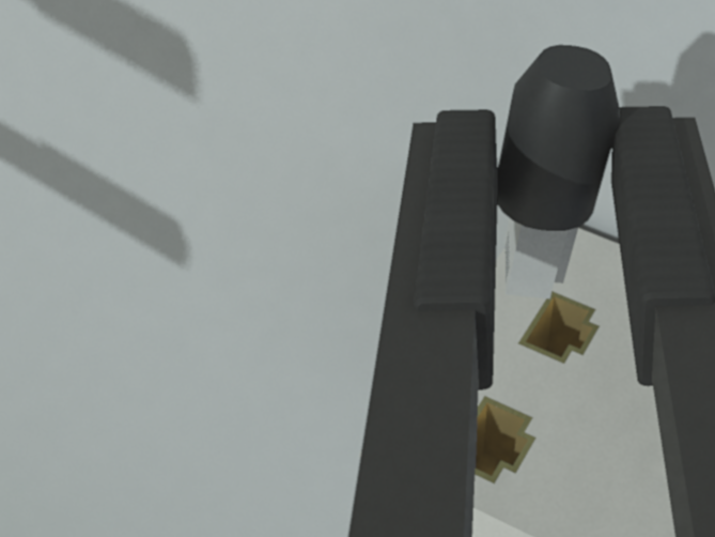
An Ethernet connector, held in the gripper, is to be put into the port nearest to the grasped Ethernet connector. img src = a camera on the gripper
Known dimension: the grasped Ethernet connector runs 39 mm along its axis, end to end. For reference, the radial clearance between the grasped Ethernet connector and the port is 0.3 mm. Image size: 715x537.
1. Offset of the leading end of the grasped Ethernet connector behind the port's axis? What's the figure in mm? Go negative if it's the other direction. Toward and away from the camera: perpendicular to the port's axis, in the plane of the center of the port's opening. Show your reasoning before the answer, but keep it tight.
Tip at [526, 268], port at [489, 438]
Gap along the axis ≈ 33.8 mm
Pushed straight in, it lands at [513, 400]
Its miss has a component of 39.7 px away from the viewer
Scale that way ≈ 5.03 px/mm
Offset = 39.7 / 5.03 = 7.9 mm
=> 7.9

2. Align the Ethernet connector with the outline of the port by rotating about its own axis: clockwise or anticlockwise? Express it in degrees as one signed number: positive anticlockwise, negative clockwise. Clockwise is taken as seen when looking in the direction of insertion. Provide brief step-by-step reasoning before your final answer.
Across its tip, its midline runs from [497, 266] to [555, 271]
Matched to the port, that would run from [501, 256] to [552, 281]
So it's rolled about 27° anticlockwise
=> -27

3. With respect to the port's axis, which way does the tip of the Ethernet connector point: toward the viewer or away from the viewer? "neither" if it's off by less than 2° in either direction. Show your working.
Tip at [526, 268]
30 mm back along its center line: [562, 117]
If it were straight, that would be at [541, 118]
The difference has a component of 3.6 px away from the viewer
At about 4.81 px/mm, that's 3.6 / 4.81 = 0.7 mm
Its rear end leans asin(0.7 / 30) = 1° that way, so its tip points toward the viewer
=> neither

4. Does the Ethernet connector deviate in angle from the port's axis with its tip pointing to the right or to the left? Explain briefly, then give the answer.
Tip at [526, 268]
30 mm back along its center line: [562, 117]
If it were straight, that would be at [541, 118]
The difference has a component of 21.1 px to the right
At about 7.45 px/mm, that's 21.1 / 7.45 = 2.8 mm
Its rear end leans asin(2.8 / 30) = 5° that way, so its tip points to the left
=> left
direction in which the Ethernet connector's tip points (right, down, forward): [-0.17, 0.75, 0.64]
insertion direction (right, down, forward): [-0.08, 0.75, 0.66]
